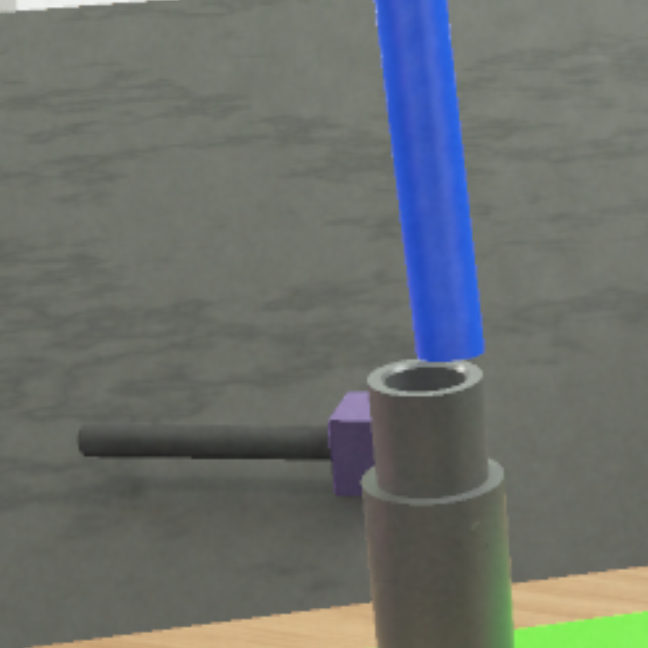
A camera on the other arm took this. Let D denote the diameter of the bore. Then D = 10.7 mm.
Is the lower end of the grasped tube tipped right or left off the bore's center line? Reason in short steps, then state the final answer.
Lower end at (450, 353)
30 mm back along its center line: (422, 107)
If it were straight, that would be at (433, 111)
The difference has a component of 10.2 px left
At about 8.48 px/mm, that's 10.2 / 8.48 = 1.2 mm
Its back end leans asin(1.2 / 30) = 2° that way, so its lower end points right
Answer: Right
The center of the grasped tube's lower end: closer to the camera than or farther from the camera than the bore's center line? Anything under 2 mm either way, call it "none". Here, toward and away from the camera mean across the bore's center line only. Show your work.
Lower end at (450, 353), bore at (425, 376)
Gap along the axis ≈ 6.8 mm
Pushed straight in, it lands at (454, 405)
Its miss has a component of 30.6 px closer to the camera
Scale that way ≈ 2.63 px/mm
Offset = 30.6 / 2.63 = 11.6 mm
Answer: Closer
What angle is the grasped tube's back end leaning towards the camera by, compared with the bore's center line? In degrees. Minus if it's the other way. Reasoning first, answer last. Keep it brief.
Lower end at (450, 353)
30 mm back along its center line: (422, 107)
If it were straight, that would be at (433, 111)
The difference has a component of 5.6 px farther from the camera
At about 1.86 px/mm, that's 5.6 / 1.86 = 3.0 mm
Its back end leans asin(3.0 / 30) = 6° that way, so its lower end points closer to the camera
Answer: -6
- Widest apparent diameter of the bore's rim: 83 px
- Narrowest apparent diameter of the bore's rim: 27 px
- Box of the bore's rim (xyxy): [383, 363, 466, 390]
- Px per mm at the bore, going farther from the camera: 2.5
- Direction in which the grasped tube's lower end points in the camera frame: [0.07, 0.93, 0.35]
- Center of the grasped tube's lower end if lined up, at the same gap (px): (421, 326)
